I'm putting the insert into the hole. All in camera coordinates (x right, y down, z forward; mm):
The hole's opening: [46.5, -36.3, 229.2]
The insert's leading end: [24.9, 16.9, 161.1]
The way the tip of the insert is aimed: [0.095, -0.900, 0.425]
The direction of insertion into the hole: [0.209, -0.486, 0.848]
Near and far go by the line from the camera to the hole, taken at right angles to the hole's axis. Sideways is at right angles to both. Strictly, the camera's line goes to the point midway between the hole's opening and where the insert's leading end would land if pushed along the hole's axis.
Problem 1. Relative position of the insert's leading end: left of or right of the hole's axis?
left
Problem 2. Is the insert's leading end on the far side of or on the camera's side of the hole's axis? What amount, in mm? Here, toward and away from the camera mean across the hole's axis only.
far side, 12.4 mm
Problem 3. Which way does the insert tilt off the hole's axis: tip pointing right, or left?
left
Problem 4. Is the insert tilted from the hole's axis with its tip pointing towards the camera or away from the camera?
towards
